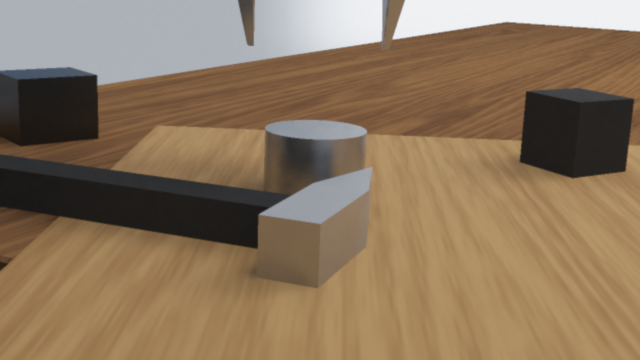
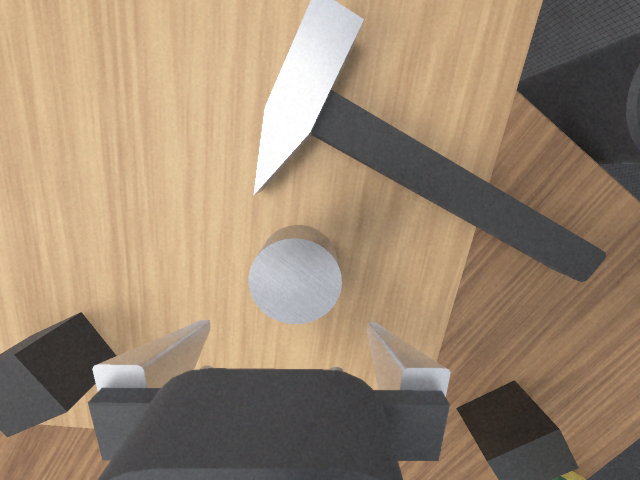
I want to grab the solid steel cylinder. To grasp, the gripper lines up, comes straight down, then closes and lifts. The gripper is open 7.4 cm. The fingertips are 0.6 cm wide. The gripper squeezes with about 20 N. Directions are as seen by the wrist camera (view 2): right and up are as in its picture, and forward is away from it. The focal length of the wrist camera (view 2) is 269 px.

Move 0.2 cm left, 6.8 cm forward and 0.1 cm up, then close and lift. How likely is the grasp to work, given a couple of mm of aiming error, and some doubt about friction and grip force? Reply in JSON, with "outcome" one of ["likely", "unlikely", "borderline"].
{"outcome": "borderline"}
